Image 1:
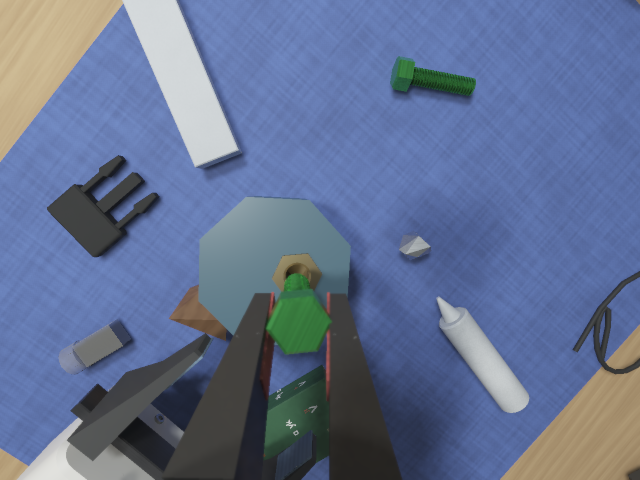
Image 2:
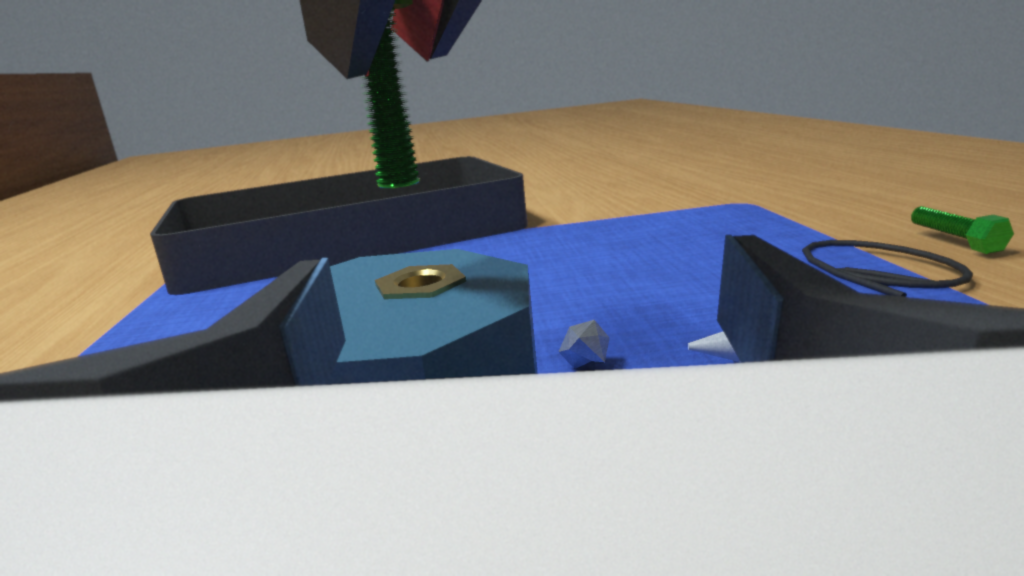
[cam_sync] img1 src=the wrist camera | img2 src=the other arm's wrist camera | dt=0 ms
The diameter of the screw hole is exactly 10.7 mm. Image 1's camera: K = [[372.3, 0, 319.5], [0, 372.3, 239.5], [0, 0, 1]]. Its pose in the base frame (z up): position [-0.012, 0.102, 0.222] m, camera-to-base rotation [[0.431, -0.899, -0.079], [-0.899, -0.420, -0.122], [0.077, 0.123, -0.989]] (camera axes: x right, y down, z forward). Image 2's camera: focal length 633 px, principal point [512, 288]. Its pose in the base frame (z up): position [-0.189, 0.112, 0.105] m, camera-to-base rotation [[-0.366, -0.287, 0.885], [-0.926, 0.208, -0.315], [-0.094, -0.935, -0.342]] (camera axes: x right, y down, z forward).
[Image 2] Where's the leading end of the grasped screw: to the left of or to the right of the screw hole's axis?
left

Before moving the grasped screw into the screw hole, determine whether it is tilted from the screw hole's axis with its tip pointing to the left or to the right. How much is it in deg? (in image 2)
0°

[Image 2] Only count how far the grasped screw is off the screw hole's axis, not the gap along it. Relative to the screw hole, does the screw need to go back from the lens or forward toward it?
Forward toward the lens, 1.0 mm.

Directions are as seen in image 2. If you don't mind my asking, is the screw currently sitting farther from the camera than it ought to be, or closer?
farther
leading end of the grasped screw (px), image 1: [296, 285]
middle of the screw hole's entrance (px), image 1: [297, 276]
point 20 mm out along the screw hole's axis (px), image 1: [298, 287]
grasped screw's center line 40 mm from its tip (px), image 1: [299, 319]
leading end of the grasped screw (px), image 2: [399, 183]
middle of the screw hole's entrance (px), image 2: [419, 278]
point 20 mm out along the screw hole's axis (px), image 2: [407, 196]
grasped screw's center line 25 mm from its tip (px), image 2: [381, 69]
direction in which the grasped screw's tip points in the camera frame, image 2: [0.09, 0.93, 0.34]
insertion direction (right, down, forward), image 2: [0.09, 0.93, 0.34]
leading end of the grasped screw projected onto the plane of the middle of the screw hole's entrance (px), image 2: [413, 277]
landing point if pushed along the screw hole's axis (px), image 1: [296, 272]
